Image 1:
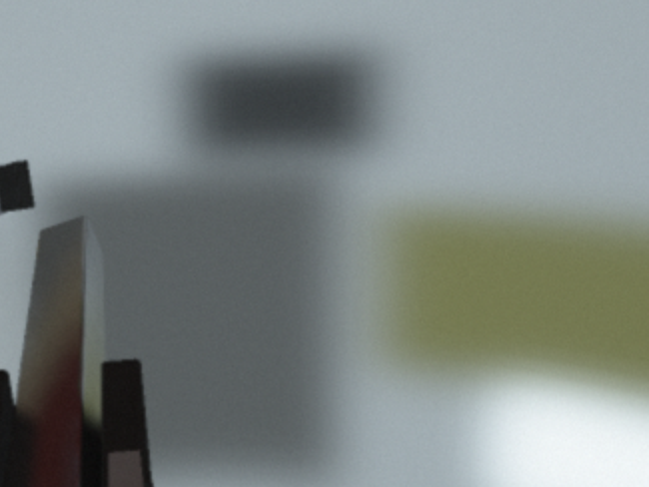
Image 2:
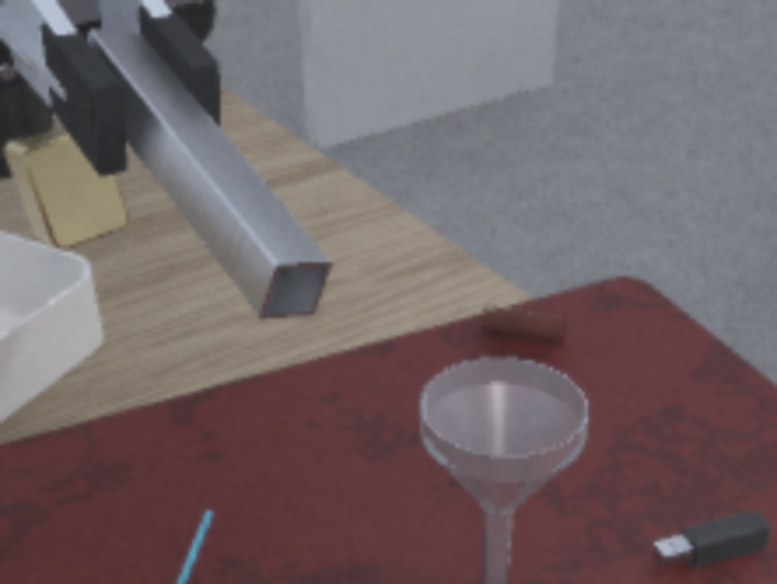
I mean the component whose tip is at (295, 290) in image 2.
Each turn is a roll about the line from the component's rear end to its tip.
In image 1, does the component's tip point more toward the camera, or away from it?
away

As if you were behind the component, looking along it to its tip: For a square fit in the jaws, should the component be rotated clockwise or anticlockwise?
clockwise

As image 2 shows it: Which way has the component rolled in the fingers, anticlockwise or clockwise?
clockwise
